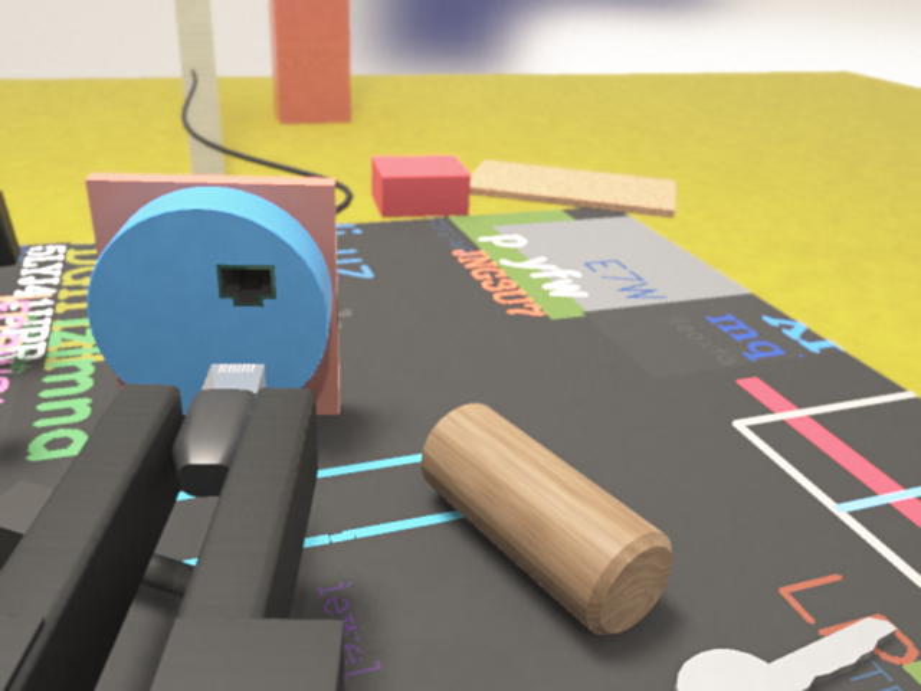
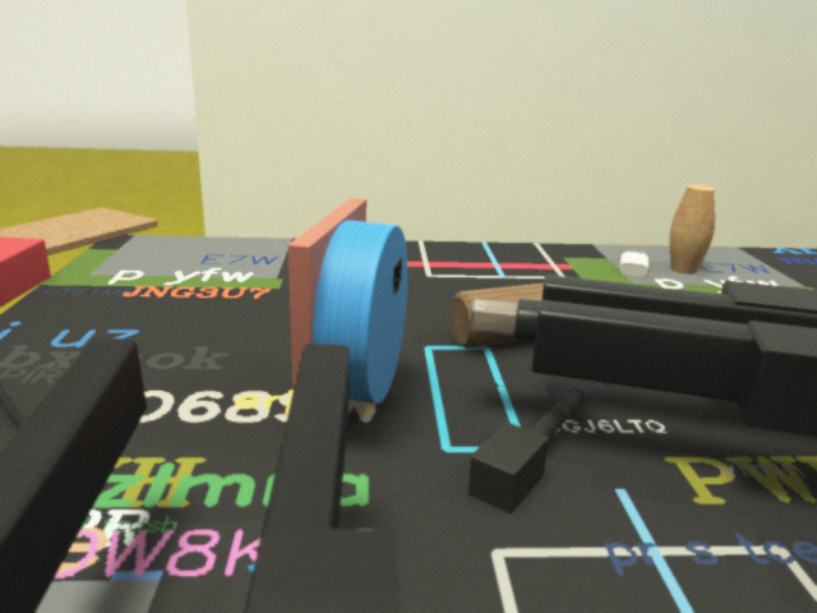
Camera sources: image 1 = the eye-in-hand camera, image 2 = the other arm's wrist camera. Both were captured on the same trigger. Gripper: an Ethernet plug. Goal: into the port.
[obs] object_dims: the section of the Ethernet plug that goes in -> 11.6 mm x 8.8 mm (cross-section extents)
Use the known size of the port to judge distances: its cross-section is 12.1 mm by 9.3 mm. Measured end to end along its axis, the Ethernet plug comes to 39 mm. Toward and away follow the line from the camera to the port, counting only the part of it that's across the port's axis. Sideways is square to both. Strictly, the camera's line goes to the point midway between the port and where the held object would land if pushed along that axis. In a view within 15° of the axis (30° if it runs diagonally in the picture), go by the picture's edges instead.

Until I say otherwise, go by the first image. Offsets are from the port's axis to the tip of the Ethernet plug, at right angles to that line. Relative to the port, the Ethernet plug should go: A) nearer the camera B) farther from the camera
A

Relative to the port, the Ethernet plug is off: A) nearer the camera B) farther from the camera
B

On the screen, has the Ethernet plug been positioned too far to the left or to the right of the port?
It has been positioned too far to the right.
